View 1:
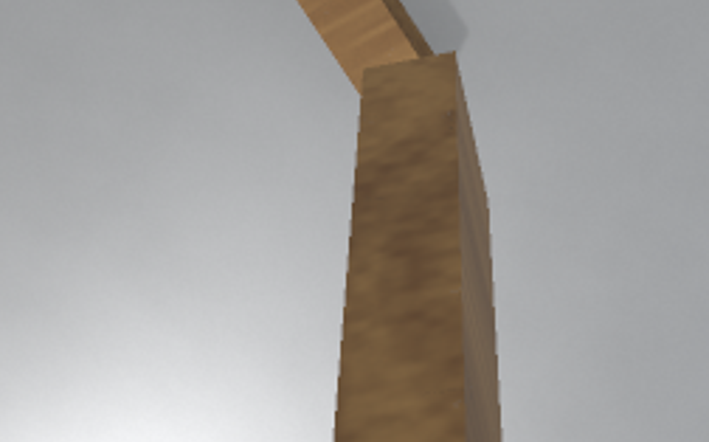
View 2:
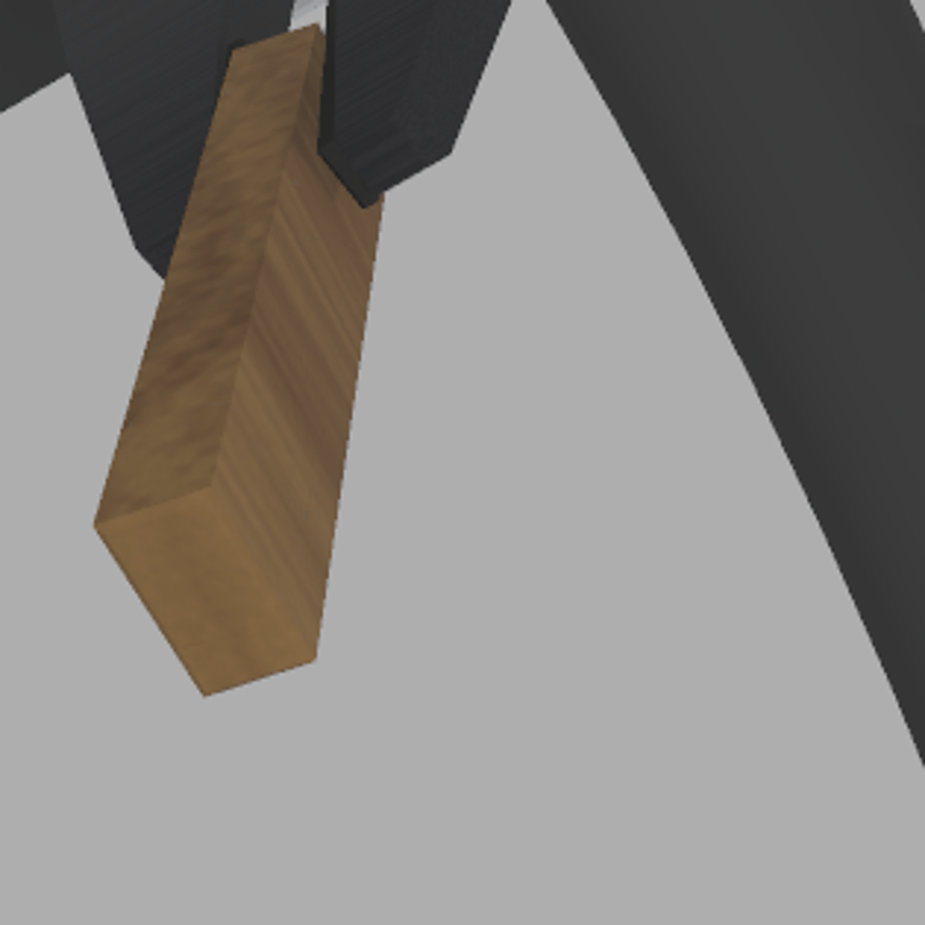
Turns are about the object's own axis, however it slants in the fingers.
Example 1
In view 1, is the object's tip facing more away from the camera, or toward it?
away
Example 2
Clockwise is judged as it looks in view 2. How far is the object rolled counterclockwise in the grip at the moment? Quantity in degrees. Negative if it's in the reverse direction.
-11
